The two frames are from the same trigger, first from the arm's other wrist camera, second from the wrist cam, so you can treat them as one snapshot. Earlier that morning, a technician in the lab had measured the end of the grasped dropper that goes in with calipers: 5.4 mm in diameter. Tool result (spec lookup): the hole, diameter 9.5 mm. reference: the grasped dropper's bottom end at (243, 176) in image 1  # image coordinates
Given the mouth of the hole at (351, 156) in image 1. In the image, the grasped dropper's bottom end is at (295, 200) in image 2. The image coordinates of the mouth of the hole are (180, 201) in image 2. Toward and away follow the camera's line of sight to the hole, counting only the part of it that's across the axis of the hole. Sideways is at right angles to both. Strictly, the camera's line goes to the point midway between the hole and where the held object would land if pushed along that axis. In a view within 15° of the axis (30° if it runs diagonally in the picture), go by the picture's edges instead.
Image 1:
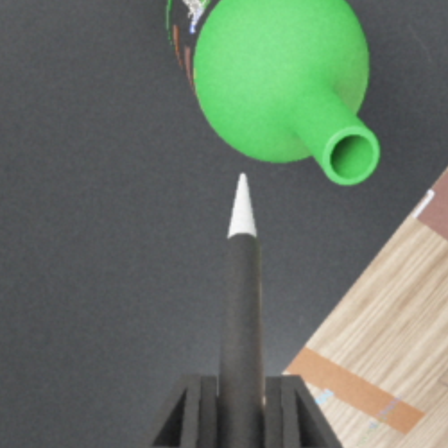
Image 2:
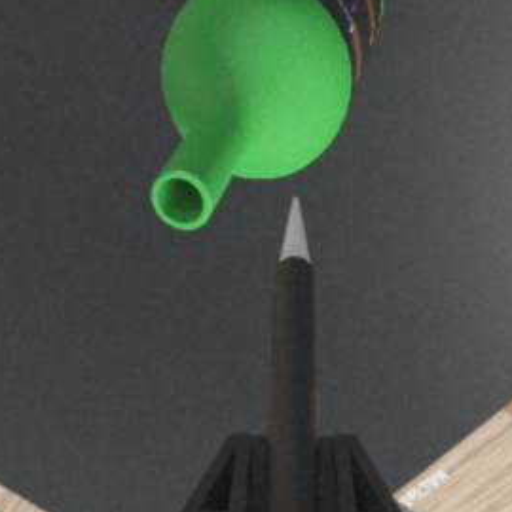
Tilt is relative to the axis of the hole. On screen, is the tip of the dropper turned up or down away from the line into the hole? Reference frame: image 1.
up

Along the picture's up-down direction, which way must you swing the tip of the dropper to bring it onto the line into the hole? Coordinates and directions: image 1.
Downward

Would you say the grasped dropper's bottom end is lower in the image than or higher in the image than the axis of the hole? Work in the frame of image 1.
Lower

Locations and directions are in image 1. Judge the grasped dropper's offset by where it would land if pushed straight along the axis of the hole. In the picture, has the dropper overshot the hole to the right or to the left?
It has overshot to the left.

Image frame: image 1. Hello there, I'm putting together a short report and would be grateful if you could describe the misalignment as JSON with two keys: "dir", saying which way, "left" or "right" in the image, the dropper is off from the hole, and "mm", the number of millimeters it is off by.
{"dir": "left", "mm": 23}
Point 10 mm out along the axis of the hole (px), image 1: (365, 174)
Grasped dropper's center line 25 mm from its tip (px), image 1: (242, 234)
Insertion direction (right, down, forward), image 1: [-0.20, -0.60, 0.78]
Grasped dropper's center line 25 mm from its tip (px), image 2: (294, 260)
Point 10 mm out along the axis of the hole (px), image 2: (165, 225)
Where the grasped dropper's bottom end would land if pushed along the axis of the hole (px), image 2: (295, 199)
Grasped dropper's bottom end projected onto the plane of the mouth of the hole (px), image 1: (242, 176)

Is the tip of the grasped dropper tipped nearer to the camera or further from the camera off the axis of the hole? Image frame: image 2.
Further
